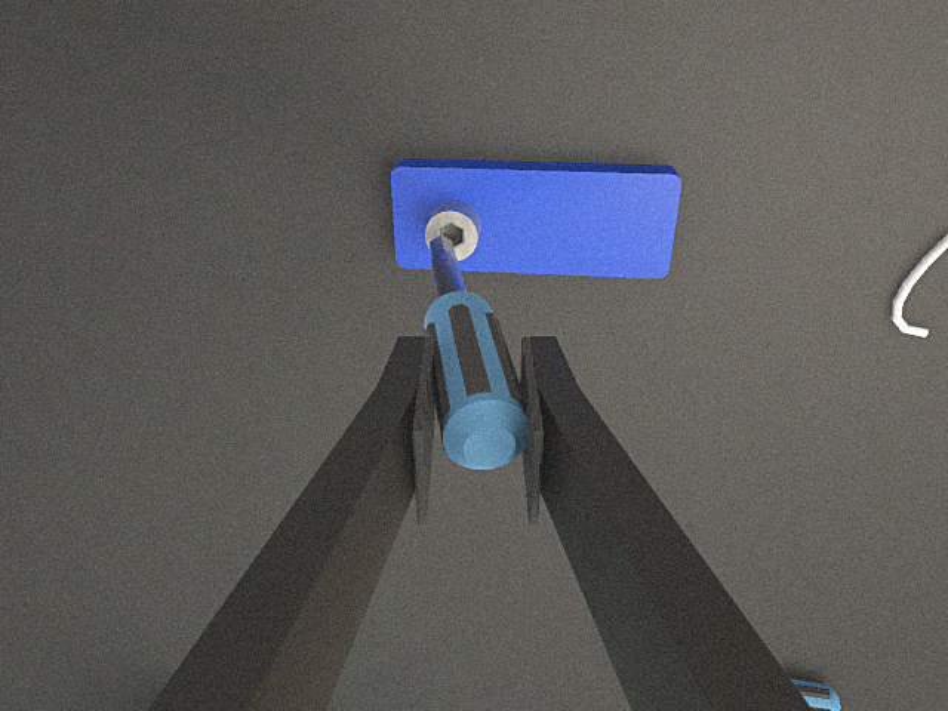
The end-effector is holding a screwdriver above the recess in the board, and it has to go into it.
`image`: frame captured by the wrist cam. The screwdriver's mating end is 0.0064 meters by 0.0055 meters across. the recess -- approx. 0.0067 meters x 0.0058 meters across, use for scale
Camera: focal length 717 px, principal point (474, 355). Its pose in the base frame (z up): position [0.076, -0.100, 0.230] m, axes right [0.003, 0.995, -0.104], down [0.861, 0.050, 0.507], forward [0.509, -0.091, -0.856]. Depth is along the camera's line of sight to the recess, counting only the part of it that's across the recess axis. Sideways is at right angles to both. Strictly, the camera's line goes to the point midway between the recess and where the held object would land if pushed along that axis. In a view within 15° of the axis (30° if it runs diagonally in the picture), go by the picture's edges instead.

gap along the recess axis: 4.8 mm
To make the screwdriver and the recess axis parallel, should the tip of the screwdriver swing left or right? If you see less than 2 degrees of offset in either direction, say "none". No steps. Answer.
right
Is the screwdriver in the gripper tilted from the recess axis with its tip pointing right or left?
left
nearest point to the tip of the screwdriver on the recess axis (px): (448, 243)
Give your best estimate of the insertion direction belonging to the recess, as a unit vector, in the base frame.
[0.00, 0.00, -1.00]
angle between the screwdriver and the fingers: 8 degrees
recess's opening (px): (451, 236)
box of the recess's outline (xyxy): [439, 225, 462, 248]
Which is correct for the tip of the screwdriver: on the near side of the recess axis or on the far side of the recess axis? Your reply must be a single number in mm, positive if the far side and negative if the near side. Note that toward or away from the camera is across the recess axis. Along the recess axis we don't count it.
1.4
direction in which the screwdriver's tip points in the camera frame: [-0.14, -0.52, 0.84]
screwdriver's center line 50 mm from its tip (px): (465, 349)
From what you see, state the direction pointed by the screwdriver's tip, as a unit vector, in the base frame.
[-0.02, -0.24, -0.97]
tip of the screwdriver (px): (440, 246)
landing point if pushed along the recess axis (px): (443, 239)
